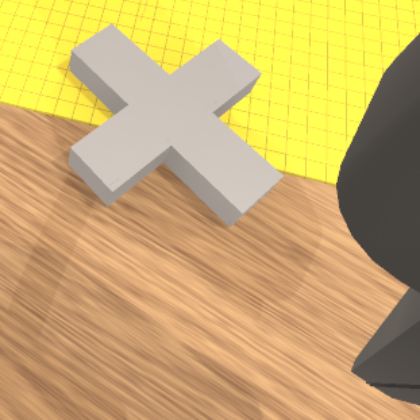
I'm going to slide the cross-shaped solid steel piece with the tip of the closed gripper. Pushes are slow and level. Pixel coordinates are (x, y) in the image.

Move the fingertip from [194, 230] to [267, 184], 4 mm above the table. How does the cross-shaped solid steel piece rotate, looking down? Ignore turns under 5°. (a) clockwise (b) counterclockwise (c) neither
b
